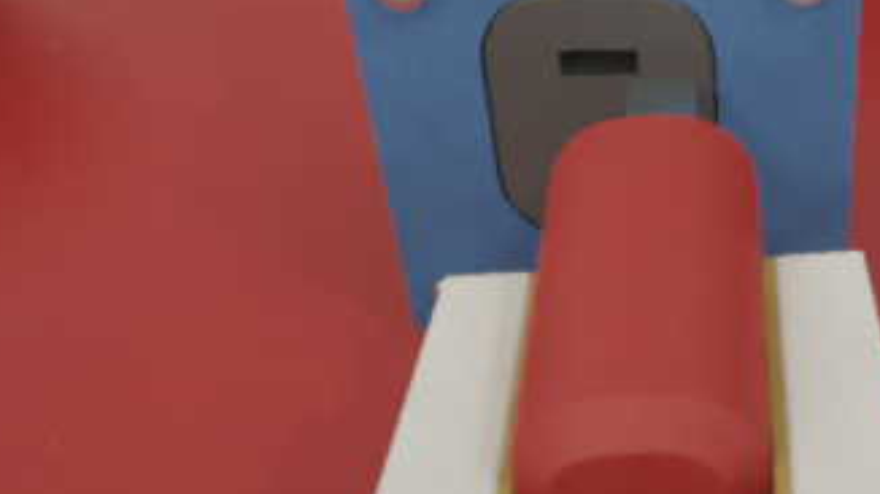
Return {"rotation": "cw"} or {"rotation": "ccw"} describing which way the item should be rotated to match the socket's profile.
{"rotation": "cw"}

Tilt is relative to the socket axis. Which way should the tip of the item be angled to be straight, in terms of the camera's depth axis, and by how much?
Away from the camera, 3°

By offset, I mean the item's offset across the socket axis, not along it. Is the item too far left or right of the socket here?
right

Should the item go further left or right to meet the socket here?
left
